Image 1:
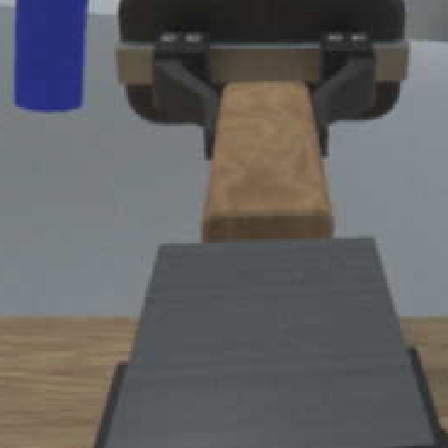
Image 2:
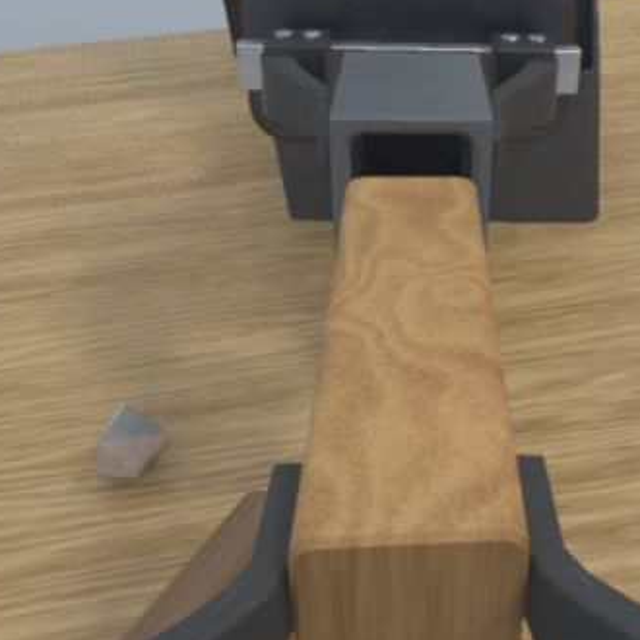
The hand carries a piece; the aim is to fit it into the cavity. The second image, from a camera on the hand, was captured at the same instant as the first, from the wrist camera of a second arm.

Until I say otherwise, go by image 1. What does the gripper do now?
It's lined up and straight, so push it straight in.

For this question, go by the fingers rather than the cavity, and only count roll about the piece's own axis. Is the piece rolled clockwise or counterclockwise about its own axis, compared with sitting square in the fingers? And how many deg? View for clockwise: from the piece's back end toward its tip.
0°
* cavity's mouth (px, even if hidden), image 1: (269, 328)
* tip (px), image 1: (268, 270)
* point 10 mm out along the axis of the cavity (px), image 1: (269, 296)
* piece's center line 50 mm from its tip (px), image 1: (267, 168)
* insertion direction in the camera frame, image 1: [0.11, 0.32, -0.94]
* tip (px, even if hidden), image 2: (411, 232)
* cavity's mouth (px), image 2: (411, 191)
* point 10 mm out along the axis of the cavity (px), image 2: (411, 212)
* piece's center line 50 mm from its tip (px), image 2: (411, 398)
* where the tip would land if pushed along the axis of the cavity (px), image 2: (411, 190)
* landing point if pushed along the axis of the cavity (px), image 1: (269, 328)

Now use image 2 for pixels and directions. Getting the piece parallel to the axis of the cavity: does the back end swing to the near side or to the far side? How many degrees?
0°
